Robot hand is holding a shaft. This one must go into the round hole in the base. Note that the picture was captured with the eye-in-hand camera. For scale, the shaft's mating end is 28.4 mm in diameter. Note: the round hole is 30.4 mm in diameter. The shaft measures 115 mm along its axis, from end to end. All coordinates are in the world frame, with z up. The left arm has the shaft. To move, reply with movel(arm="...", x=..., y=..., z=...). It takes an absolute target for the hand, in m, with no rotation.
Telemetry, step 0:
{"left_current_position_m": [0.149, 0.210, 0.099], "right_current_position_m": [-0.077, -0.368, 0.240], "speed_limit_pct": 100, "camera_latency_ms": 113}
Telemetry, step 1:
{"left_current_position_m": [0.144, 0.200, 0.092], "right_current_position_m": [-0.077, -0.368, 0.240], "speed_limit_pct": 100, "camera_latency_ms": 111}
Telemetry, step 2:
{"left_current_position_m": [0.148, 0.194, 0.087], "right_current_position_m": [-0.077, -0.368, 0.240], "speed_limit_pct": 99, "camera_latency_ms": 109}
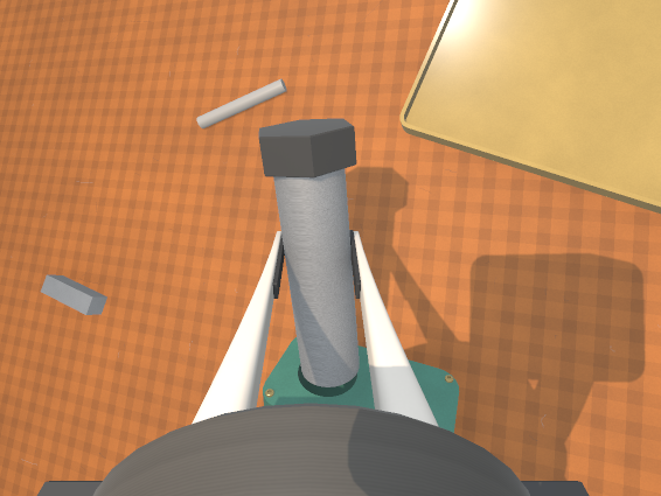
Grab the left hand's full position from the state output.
[0.148, 0.194, 0.087]
